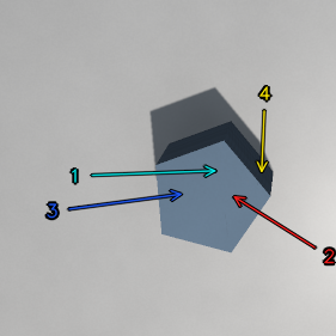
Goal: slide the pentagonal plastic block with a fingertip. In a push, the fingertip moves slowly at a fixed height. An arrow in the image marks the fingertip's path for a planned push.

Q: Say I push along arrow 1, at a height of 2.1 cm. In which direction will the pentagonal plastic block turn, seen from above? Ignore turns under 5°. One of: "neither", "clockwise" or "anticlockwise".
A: clockwise
